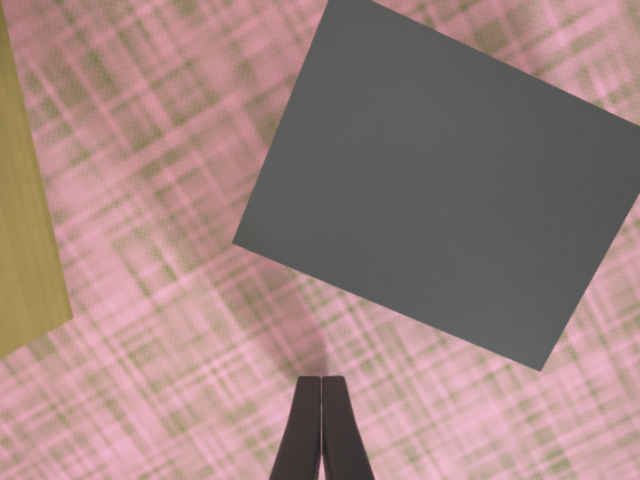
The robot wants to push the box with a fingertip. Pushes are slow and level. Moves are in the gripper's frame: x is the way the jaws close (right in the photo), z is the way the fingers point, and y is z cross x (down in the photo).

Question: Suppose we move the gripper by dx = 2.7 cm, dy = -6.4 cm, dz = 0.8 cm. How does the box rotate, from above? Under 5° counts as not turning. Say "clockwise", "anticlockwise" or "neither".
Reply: neither
